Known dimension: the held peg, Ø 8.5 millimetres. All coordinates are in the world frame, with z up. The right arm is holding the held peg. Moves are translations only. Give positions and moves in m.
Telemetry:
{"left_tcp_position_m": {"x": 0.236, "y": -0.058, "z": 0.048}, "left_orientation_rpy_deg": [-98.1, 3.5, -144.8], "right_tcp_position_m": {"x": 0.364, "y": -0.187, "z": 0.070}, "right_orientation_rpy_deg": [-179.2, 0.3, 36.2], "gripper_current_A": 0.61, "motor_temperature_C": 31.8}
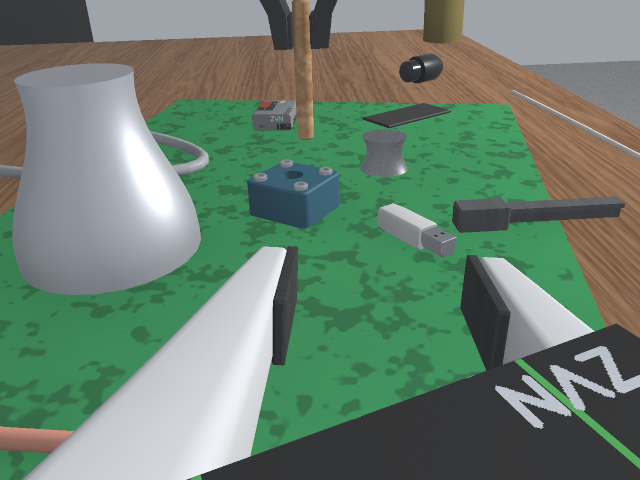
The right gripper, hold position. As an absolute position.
{"x": 0.364, "y": -0.187, "z": 0.070}

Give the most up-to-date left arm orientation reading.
[-98.1, 3.5, -144.8]
